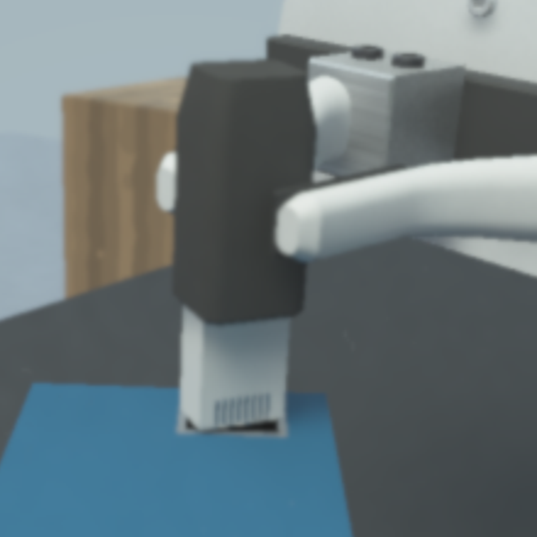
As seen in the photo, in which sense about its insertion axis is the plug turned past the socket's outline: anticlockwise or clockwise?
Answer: anticlockwise
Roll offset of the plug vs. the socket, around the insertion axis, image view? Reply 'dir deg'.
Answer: ccw 23
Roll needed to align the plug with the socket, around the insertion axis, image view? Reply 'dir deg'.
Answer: cw 23
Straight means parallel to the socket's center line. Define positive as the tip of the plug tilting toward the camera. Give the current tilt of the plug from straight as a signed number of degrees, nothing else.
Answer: -3
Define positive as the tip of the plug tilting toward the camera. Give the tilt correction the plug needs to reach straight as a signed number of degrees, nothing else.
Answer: 3
